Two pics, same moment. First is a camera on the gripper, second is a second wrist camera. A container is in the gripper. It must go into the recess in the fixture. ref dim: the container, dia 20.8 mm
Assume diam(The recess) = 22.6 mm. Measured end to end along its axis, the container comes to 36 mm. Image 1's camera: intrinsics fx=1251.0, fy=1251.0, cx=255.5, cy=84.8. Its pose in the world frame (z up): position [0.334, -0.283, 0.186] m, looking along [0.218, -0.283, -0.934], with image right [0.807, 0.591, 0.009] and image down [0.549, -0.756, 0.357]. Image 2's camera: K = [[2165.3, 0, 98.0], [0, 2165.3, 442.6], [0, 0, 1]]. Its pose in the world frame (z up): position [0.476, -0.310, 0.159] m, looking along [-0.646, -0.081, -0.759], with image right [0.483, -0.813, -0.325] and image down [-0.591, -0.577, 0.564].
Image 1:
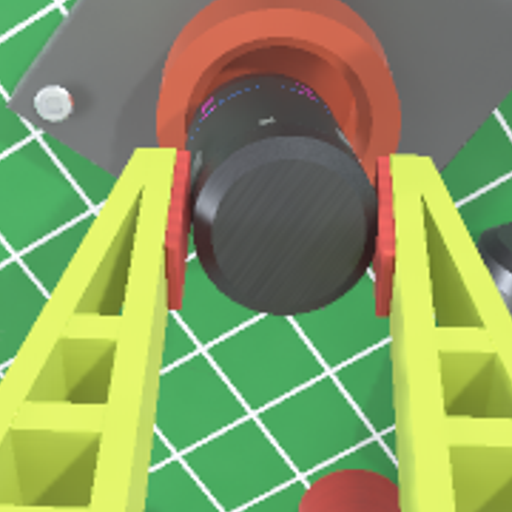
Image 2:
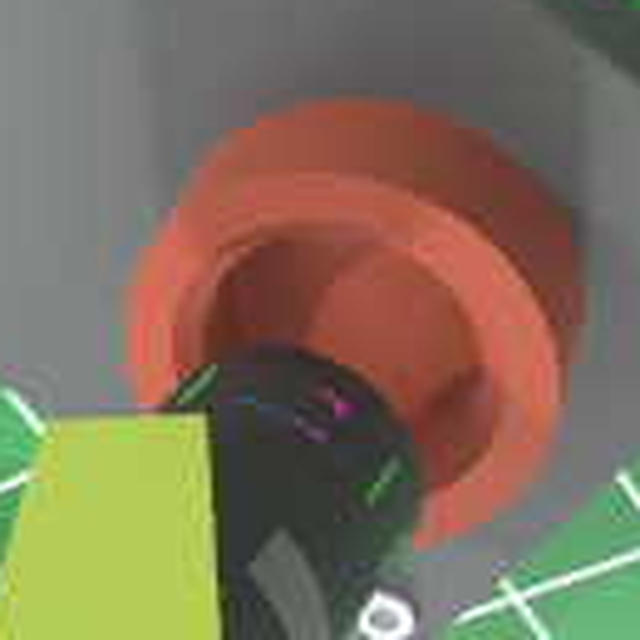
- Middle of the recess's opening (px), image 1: [278, 125]
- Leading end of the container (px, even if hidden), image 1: [261, 143]
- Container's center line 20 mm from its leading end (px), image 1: [275, 188]
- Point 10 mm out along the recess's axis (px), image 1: [280, 154]
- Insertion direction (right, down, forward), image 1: [-0.01, -0.36, 0.93]
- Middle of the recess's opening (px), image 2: [334, 370]
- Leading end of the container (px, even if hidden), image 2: [302, 453]
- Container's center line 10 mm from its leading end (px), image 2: [249, 521]
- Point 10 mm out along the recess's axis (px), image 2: [301, 443]
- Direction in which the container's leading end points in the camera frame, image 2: [0.46, -0.48, 0.75]
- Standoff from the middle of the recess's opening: 7.8 mm
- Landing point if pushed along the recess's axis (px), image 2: [327, 397]
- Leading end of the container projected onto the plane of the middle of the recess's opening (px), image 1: [260, 121]
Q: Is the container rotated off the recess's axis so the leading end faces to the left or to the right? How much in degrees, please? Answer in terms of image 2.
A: 8.7 deg right
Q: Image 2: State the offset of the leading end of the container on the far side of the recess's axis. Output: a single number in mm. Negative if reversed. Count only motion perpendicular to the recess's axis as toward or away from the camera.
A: 2.6
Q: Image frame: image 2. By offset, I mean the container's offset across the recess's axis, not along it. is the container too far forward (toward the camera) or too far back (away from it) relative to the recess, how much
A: too far back, 2.6 mm
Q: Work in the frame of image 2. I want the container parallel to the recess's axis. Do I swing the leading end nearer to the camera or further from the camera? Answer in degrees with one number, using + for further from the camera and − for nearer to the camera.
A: -0.9
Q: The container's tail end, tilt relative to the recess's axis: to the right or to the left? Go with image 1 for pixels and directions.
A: Right
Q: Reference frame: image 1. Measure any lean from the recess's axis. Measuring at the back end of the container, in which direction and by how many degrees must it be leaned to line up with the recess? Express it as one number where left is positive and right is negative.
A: +4.4°
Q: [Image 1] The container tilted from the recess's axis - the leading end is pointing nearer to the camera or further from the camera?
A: Further
